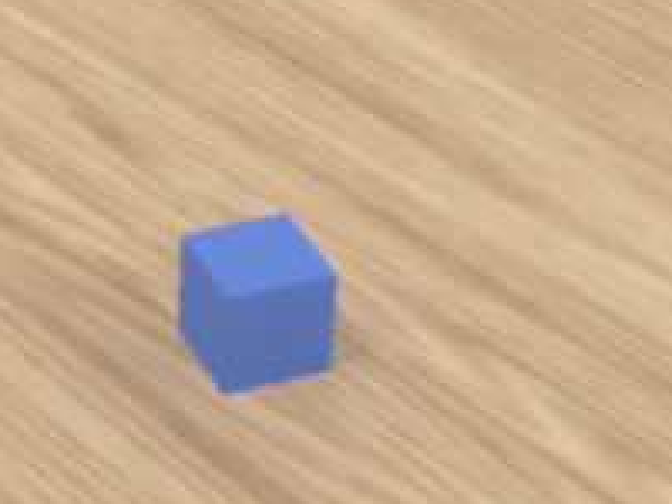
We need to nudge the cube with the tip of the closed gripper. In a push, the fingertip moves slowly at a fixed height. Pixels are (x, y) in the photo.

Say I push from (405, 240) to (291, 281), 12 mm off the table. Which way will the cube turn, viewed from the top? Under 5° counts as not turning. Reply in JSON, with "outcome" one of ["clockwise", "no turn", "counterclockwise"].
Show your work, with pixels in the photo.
In the photo, it goes mostly left.
The center of mass is at (255, 302). Projected to the push's height, it's at (256, 293).
The push's line passes through the center of mass.
Pushing left, through the center of mass, slides it with almost no turn.
Answer: {"outcome": "no turn"}
